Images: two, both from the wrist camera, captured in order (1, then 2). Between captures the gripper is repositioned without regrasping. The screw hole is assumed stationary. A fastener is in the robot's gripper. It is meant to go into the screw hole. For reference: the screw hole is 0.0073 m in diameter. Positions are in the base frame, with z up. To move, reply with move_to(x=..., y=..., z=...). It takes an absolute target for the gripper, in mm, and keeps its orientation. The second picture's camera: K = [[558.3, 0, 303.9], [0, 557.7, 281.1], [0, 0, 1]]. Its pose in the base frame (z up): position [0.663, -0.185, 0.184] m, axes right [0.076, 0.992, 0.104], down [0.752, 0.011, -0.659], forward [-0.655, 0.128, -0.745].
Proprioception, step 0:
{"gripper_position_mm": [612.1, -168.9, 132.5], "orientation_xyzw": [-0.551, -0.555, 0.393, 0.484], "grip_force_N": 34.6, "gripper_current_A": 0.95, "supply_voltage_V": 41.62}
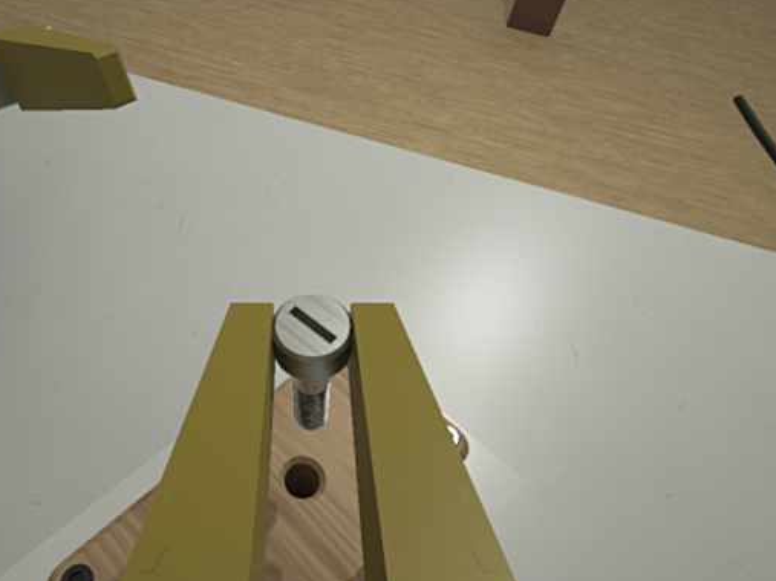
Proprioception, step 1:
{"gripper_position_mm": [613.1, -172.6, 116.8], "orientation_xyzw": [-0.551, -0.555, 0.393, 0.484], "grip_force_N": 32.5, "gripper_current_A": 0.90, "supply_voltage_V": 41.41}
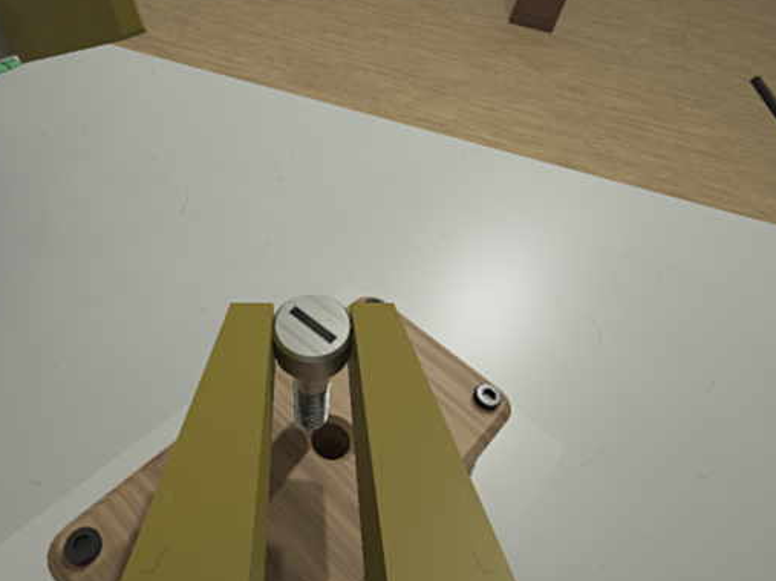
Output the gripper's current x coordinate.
613.1 mm
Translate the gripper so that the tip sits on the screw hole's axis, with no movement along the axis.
move_to(x=615.9, y=-168.7, z=116.8)
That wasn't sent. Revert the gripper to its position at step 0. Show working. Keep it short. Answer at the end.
Now at [613.1, -172.6, 116.8]
Move by [-1.0, 3.7, 15.7]
x: 613.1 - 1.0 = 612.1
y: -172.6 + 3.7 = -168.9
z: 116.8 + 15.7 = 132.5
So: move_to(x=612.1, y=-168.9, z=132.5)
